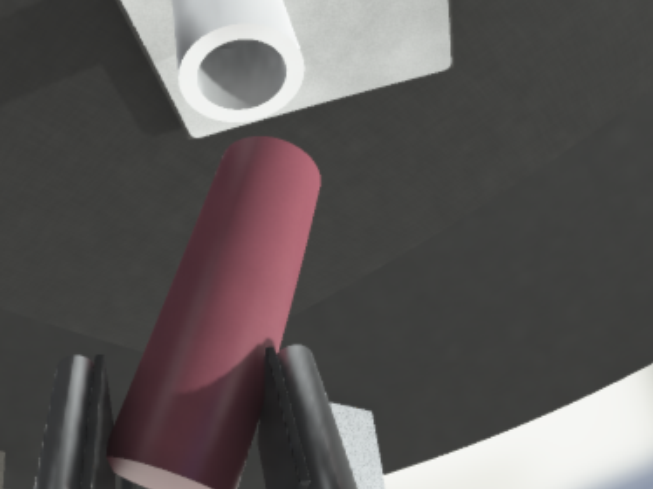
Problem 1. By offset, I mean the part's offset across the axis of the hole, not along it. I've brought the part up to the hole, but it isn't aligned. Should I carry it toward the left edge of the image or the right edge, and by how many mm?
The left edge, 2 mm

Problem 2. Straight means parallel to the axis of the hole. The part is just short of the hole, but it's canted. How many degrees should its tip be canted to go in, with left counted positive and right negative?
+20.9°

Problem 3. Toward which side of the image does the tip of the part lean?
Right
